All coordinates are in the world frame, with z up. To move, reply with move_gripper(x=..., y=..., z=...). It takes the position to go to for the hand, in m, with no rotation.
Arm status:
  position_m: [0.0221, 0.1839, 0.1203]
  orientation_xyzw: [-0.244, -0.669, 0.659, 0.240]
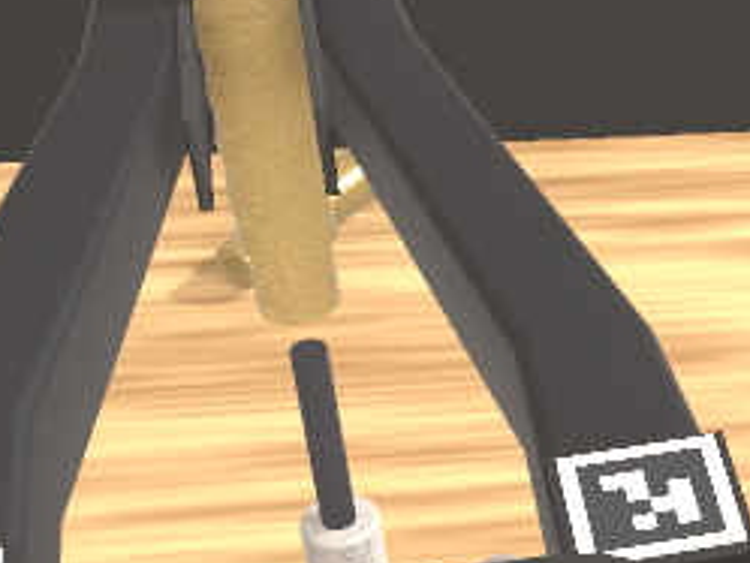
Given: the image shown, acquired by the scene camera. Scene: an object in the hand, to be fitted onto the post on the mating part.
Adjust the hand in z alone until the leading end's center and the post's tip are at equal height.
move_gripper(x=0.0221, y=0.1839, z=0.1102)

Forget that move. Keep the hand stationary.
move_gripper(x=0.0221, y=0.1839, z=0.1203)
